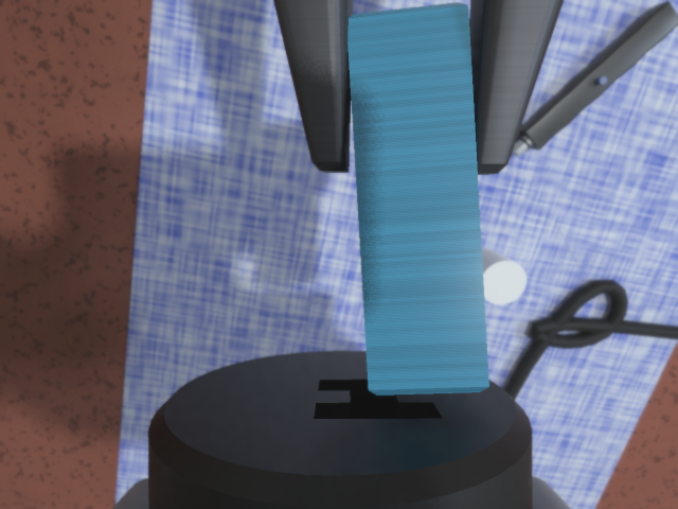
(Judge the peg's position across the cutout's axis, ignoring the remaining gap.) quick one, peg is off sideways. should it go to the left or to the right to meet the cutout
to the left
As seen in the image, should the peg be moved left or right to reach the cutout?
Left
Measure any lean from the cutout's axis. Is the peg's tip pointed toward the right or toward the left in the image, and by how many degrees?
Toward the right, 3.1°
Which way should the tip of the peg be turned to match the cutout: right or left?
Left
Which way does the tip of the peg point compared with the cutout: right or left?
Right
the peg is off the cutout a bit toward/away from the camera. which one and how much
away, 2 mm
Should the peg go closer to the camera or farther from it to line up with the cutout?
Closer
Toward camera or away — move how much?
2 mm toward the camera.
